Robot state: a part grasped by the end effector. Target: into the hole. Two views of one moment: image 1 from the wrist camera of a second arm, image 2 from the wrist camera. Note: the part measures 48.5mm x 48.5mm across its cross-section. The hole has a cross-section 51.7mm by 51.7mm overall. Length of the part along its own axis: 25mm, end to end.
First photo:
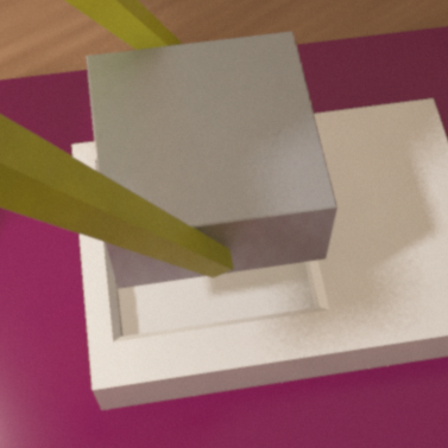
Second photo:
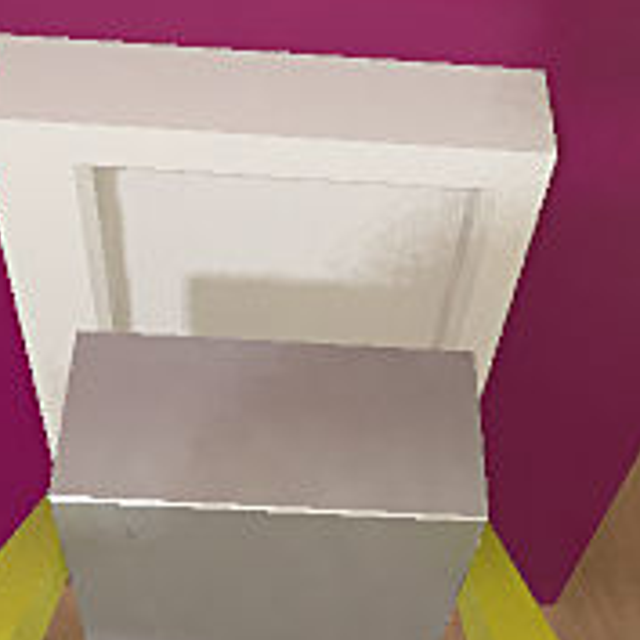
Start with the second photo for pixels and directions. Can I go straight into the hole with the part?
Yes. It's lined up and straight, so slide it straight in.
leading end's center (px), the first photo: [208, 185]
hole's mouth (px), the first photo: [206, 230]
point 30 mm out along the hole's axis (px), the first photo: [203, 171]
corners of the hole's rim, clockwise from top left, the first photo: [102, 163], [283, 140], [320, 304], [120, 333]
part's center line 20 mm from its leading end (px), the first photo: [206, 139]
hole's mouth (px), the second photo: [279, 327]
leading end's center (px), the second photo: [270, 458]
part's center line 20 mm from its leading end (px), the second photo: [265, 580]
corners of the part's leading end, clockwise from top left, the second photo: [76, 328], [474, 350], [414, 555], [113, 540]
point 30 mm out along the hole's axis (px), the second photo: [273, 489]
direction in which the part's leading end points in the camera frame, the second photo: [0.02, -0.86, 0.51]
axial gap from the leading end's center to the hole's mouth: 24 mm
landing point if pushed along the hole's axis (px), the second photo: [275, 331]
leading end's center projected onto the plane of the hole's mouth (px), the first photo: [210, 232]
